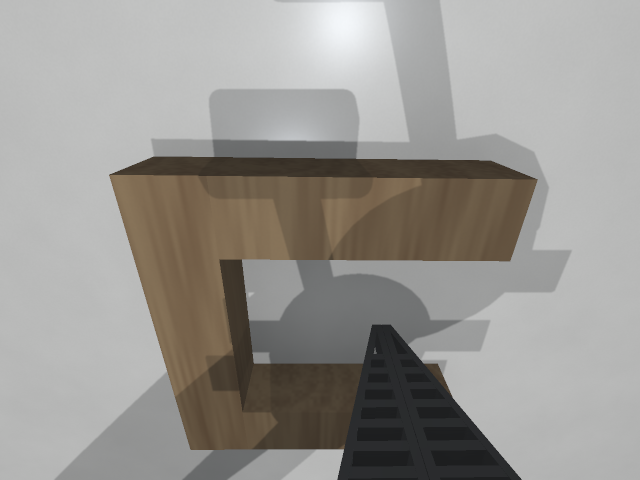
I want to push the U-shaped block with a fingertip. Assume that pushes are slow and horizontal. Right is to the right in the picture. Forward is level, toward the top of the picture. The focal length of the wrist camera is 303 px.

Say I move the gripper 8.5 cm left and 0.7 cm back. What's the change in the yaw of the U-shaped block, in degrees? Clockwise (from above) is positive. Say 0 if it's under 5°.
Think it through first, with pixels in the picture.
The push goes from (380, 331) to (187, 345).
In the picture, it goes mostly left.
The center of mass is at (294, 323). Projected to the push's height, it's at (293, 335).
The push's line passes through the center of mass.
Pushing left, through the center of mass, slides it with almost no turn.
Answer: 0

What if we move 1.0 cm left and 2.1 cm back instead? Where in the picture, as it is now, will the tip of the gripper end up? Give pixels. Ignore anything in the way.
(354, 367)
